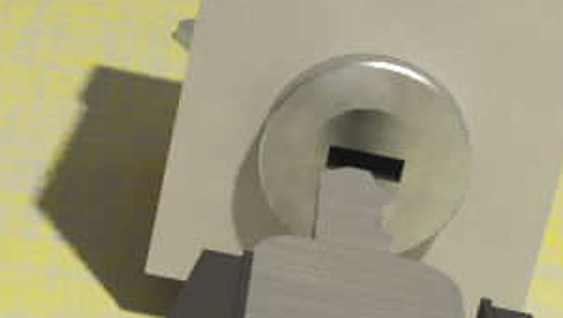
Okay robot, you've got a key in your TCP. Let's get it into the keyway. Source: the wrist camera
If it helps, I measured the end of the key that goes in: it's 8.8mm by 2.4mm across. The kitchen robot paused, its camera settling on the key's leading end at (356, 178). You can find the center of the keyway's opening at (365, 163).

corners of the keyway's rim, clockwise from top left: (330, 144), (405, 160), (399, 182), (325, 167)
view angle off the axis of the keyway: 24 degrees
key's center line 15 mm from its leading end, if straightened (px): (357, 239)
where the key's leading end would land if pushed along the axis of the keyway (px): (356, 140)
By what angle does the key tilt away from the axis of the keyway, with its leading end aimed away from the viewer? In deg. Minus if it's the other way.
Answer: 0
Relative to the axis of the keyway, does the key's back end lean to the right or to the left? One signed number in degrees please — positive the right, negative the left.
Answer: -1
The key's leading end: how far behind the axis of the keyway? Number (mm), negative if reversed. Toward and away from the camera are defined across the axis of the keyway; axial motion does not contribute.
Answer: -3.2
